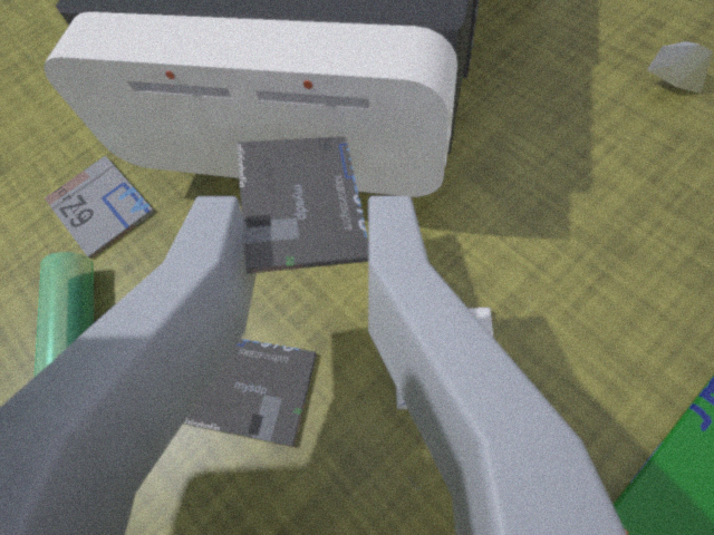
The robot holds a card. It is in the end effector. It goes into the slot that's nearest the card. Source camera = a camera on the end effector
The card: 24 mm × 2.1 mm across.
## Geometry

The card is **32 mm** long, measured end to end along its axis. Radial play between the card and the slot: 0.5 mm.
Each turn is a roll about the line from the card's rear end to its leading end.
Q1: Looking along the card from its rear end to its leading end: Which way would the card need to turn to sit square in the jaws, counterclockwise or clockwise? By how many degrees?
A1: counterclockwise, 7°
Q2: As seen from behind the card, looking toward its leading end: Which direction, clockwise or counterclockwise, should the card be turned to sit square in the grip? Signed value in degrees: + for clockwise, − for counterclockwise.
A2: -7
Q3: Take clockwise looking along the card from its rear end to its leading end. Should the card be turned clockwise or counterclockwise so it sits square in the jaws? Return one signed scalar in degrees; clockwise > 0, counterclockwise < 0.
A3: -7
